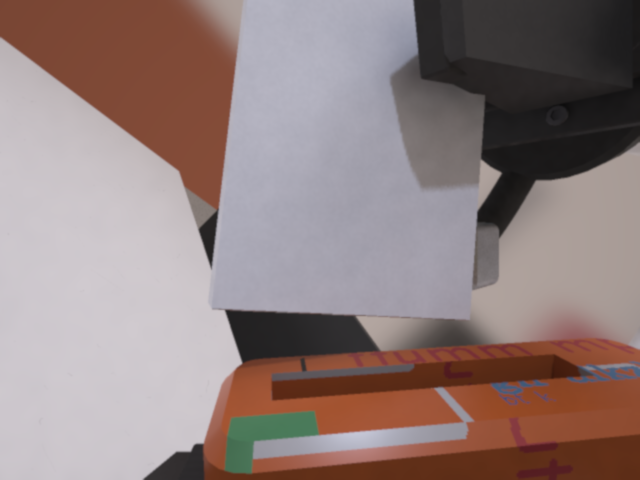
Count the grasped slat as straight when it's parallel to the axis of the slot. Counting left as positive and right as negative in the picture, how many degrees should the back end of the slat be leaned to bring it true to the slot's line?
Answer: 5°

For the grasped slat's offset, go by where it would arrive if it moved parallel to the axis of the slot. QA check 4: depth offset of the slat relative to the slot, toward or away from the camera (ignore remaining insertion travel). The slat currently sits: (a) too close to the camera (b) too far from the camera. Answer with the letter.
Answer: b

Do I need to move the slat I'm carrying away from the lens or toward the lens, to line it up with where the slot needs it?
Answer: I need to move it toward the lens.

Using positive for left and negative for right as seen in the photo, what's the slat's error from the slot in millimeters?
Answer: +13.7 mm

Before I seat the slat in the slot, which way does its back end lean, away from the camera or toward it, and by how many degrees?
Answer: Away from the camera, by 10 degrees.
